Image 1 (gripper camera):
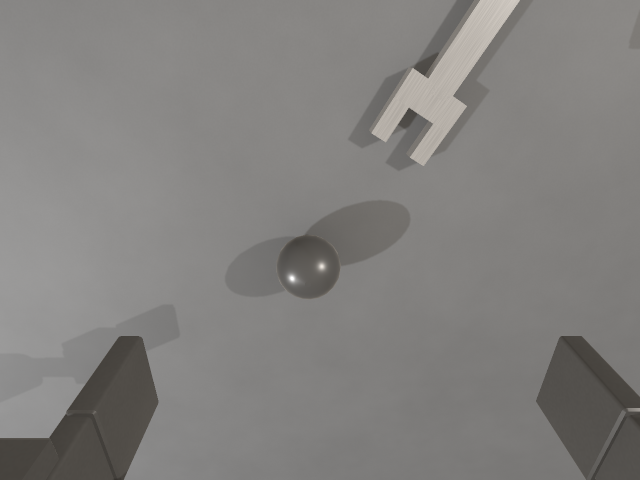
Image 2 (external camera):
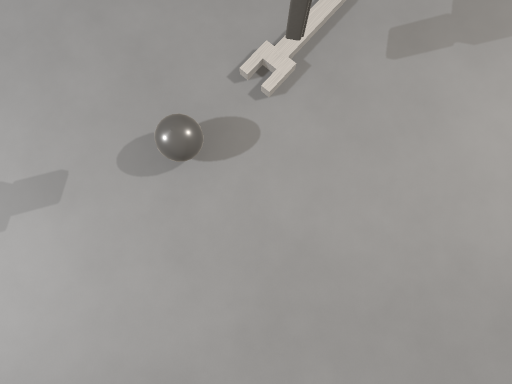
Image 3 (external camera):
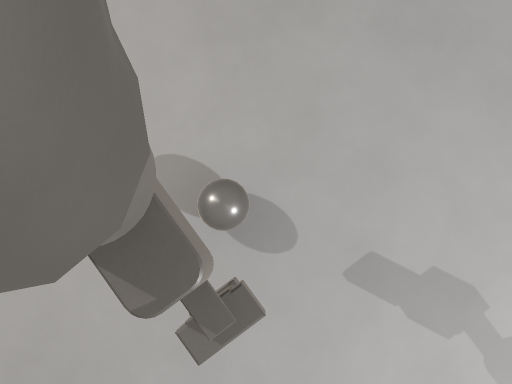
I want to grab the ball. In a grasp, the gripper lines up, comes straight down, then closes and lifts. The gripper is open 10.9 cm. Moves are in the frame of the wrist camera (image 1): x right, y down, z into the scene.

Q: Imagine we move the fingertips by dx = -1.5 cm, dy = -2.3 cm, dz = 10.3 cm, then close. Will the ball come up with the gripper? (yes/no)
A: yes

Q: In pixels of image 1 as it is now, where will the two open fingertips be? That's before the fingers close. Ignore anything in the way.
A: (209, 262) and (406, 263)

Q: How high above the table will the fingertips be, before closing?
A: 1.9 cm
